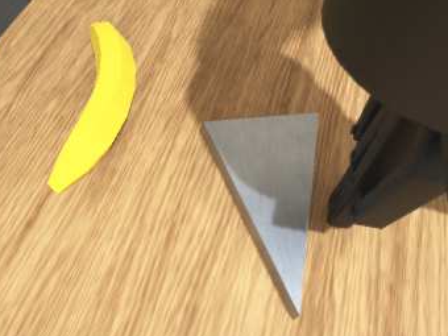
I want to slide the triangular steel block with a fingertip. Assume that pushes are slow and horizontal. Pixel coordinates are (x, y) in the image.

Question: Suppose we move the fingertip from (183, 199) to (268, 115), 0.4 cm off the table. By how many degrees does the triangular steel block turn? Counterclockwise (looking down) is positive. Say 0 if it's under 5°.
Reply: -42
